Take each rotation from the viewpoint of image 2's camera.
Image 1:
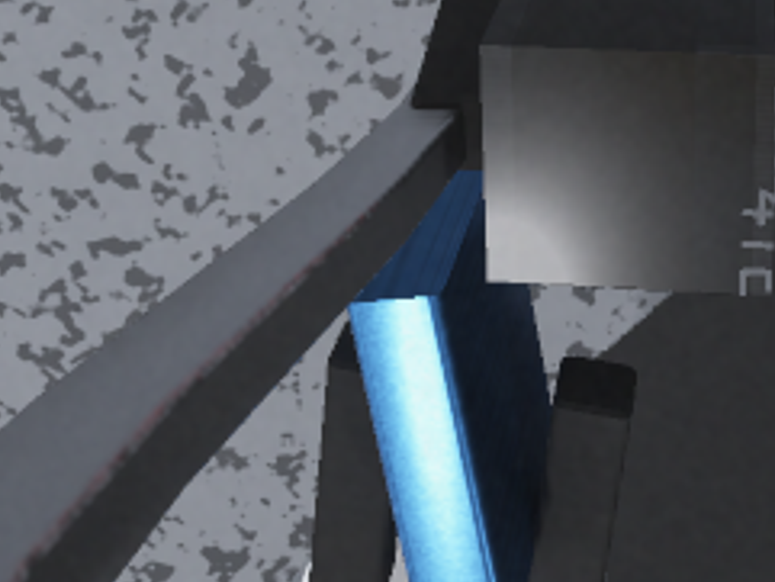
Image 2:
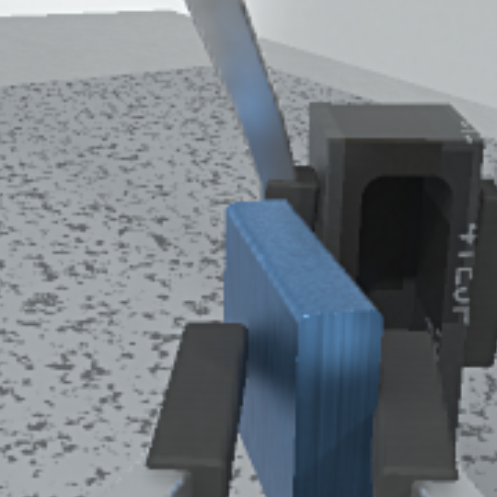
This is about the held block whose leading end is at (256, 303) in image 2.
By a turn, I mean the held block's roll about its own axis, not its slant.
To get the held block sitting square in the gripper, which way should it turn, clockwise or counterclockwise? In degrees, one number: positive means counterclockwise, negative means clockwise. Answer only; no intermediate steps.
0
